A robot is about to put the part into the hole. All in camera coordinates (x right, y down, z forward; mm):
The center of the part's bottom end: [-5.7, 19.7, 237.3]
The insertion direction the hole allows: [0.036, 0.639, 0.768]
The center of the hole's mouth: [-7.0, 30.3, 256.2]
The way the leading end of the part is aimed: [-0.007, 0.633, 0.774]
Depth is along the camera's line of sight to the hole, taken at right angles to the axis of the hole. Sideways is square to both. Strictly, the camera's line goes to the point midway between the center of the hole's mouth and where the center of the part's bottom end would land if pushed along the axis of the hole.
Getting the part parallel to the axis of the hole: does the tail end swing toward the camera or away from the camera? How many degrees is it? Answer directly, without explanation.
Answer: 0.7° away

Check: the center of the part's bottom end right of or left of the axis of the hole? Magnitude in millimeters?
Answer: 1.7 mm right

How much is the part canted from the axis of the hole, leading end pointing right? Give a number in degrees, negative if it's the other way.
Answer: -2.4

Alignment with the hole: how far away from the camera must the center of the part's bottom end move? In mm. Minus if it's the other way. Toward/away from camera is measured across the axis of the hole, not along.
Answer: 4.2
